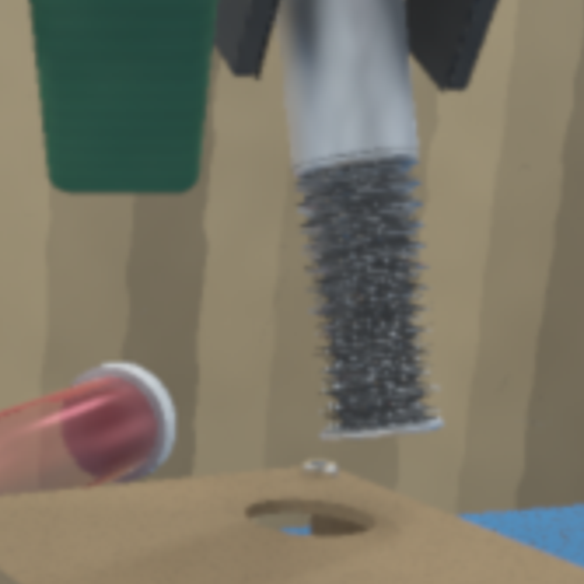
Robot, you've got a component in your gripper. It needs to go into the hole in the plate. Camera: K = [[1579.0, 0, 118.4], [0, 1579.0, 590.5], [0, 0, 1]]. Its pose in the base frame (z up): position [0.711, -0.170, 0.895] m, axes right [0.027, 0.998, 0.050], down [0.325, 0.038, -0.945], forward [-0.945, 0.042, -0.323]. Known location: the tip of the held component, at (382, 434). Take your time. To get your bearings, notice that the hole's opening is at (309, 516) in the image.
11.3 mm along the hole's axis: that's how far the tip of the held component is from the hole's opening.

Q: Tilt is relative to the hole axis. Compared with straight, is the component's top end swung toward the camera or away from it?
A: The top end is swung away from the camera.

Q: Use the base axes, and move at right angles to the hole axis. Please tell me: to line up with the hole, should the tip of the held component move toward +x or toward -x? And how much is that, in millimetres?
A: 9.3 mm +x

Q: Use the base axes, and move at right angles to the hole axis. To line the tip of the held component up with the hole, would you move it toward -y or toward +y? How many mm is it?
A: 11.8 mm -y

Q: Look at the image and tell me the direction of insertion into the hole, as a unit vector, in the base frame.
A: [0.00, 0.00, -1.00]

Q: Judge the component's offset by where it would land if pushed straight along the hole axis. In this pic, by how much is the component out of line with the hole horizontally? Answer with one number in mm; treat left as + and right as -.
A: -9.9 mm

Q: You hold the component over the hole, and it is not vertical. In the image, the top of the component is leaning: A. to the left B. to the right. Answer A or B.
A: A

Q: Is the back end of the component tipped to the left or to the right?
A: left

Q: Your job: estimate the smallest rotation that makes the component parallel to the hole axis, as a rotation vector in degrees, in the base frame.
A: [-9, 12, 0]

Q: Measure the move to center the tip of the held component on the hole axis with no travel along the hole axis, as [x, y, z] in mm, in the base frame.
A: [9.3, -11.8, 0.0]

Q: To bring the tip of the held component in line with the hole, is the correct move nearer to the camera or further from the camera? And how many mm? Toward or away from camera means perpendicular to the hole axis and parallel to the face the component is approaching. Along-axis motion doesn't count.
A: 11.4 mm nearer

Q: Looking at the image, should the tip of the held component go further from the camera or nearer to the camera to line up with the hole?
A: Nearer
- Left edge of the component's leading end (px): (324, 441)
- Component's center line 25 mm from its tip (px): (366, 275)
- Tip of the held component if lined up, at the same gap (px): (316, 445)
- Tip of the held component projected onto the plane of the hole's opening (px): (374, 503)
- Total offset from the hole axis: 15.1 mm
